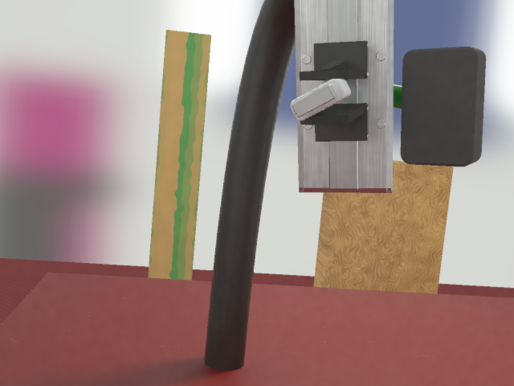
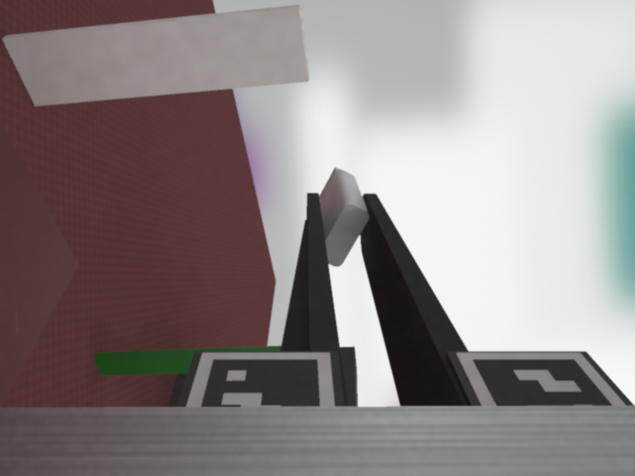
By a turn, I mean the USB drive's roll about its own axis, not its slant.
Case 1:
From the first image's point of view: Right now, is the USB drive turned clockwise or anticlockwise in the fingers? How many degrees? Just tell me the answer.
Anticlockwise, 26°
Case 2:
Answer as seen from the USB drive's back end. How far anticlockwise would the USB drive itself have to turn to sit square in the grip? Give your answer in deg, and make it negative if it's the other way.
26
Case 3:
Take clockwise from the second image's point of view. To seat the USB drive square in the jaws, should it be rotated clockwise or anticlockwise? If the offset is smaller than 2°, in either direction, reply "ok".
Anticlockwise
